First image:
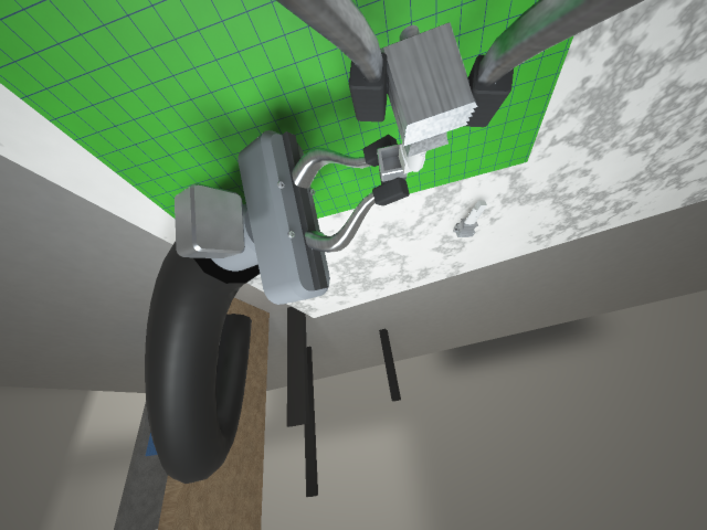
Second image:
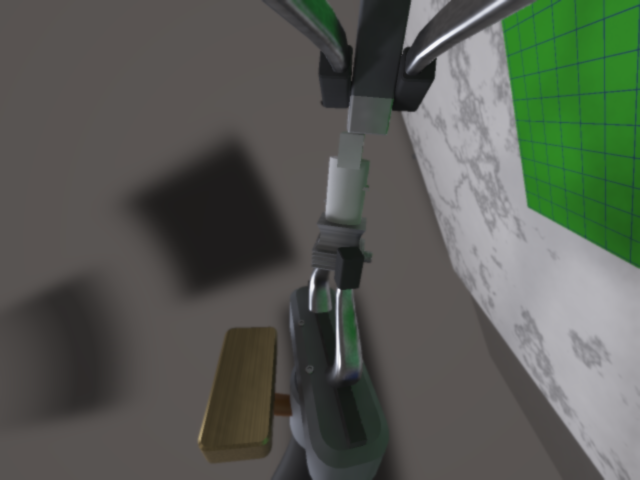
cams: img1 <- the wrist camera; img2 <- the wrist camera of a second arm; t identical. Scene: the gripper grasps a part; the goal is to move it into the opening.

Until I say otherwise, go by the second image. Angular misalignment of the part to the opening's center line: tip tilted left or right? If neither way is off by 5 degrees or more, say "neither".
neither
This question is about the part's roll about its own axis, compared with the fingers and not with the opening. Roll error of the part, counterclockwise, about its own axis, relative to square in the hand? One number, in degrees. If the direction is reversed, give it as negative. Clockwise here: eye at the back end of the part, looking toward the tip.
23
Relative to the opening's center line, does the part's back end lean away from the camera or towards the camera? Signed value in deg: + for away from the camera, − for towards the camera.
0
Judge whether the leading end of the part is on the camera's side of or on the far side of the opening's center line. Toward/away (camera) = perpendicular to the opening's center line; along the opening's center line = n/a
far side
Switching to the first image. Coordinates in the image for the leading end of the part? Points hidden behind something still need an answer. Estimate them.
(410,162)
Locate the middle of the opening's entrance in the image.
(392,158)
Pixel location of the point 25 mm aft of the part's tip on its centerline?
(415,138)
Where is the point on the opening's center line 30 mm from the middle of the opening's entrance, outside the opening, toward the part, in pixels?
(393,128)
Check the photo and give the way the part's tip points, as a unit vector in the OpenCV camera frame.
[0.11, 0.01, 0.99]
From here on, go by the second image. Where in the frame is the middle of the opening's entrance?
(365,132)
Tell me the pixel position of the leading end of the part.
(353,133)
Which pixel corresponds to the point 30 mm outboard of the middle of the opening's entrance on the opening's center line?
(355,208)
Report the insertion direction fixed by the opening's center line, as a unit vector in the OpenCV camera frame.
[0.07, -0.88, -0.48]
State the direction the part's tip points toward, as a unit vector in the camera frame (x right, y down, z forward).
[0.07, -0.88, -0.48]
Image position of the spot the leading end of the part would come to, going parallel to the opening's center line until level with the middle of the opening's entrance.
(353,129)
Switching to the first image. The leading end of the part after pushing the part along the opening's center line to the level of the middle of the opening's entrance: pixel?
(409,163)
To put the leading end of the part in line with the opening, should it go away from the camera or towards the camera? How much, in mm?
away, 1.7 mm
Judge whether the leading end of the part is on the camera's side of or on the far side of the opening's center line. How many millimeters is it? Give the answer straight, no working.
camera's side, 1.7 mm
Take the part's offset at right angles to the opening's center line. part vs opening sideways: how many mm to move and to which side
8.9 mm, left
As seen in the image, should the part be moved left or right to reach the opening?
Left
